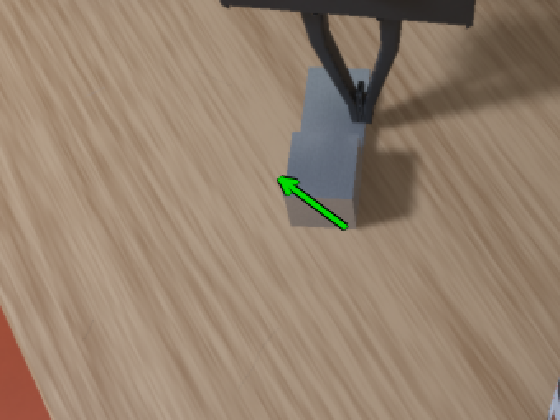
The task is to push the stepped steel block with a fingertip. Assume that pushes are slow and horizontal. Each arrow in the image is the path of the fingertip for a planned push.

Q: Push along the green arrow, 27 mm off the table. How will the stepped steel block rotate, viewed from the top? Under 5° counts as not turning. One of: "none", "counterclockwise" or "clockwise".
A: clockwise

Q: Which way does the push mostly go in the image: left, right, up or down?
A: left
